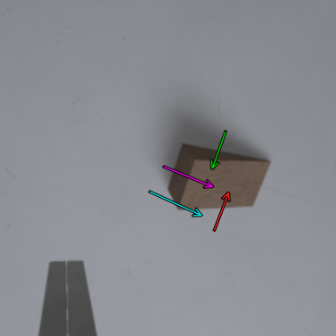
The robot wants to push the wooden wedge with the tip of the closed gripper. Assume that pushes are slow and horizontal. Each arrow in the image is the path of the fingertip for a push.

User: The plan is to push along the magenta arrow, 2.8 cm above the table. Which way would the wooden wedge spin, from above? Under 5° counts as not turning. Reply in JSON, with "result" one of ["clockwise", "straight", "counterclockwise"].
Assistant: {"result": "straight"}
